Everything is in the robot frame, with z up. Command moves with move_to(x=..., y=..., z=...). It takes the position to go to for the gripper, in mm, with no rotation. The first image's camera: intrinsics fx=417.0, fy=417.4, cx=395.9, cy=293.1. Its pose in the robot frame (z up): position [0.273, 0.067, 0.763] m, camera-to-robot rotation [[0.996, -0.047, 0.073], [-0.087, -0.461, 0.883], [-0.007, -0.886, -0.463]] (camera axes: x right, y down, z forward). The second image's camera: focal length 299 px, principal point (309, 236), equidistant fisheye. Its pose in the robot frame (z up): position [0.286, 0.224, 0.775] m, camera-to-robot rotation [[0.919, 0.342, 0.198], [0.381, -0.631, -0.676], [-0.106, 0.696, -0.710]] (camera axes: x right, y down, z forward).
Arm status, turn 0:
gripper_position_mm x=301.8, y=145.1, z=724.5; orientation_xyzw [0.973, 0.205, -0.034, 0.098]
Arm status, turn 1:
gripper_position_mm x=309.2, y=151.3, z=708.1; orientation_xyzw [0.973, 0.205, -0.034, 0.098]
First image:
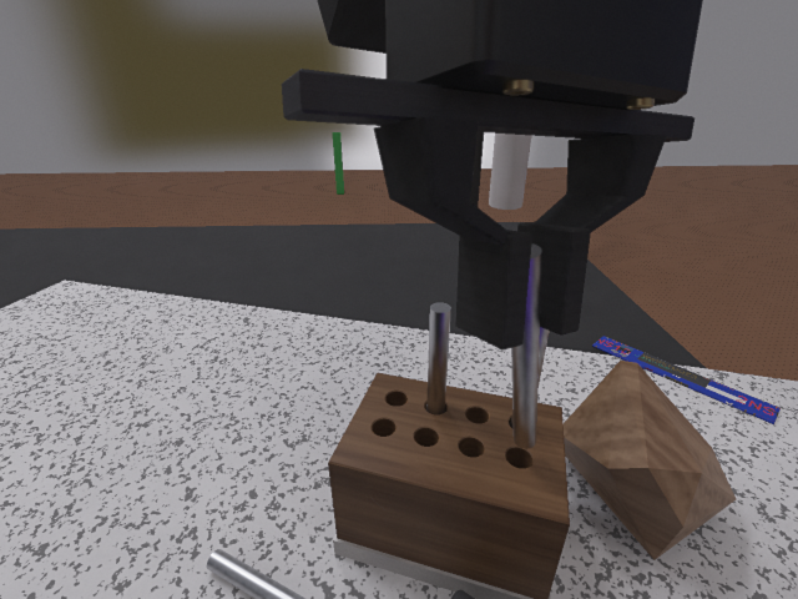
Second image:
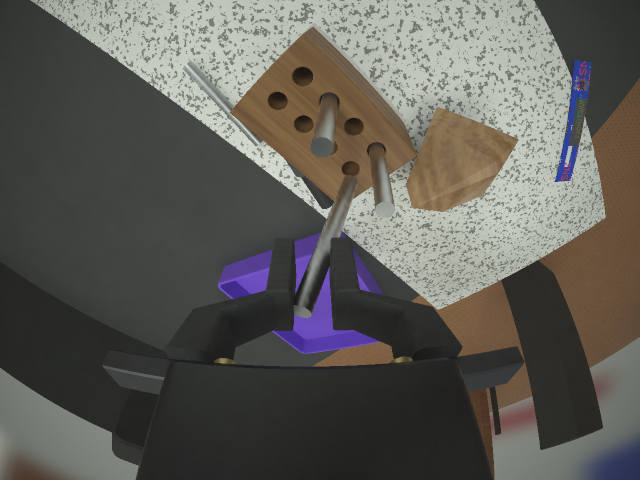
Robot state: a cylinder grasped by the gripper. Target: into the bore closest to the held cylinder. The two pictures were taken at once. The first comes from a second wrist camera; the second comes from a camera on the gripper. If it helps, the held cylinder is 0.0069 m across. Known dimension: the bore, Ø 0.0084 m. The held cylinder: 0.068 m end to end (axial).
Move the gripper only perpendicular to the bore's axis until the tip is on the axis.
move_to(x=308.9, y=152.2, z=708.1)
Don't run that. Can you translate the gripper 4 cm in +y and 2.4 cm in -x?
move_to(x=285.2, y=191.3, z=708.1)
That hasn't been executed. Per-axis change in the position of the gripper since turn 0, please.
x=7.4, y=6.2, z=-16.4
